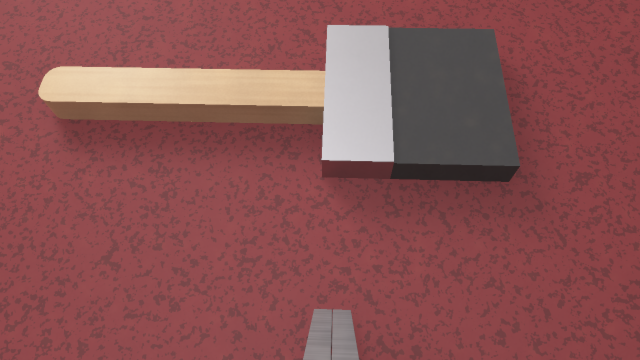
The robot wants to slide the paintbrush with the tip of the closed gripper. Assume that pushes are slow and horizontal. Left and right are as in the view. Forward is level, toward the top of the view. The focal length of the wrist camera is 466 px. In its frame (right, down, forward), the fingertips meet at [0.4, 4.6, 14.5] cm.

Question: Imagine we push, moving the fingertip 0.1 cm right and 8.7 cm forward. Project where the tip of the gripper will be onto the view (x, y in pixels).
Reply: [332, 102]

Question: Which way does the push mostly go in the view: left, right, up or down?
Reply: up

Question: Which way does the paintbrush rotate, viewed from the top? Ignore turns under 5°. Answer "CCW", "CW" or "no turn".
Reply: no turn

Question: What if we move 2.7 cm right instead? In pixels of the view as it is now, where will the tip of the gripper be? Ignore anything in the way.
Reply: [420, 327]
